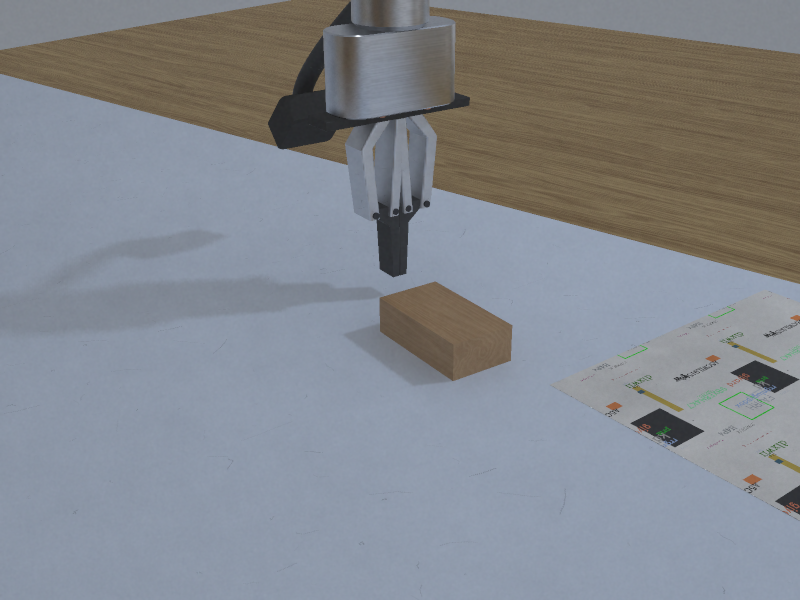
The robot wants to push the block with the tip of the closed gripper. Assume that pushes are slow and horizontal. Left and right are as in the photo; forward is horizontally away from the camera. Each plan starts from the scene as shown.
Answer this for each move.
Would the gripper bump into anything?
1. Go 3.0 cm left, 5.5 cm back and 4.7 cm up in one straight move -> No
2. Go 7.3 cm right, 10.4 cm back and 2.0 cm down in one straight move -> Yes
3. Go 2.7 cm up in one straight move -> No
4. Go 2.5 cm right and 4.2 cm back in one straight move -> Yes
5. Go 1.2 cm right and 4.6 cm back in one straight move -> Yes
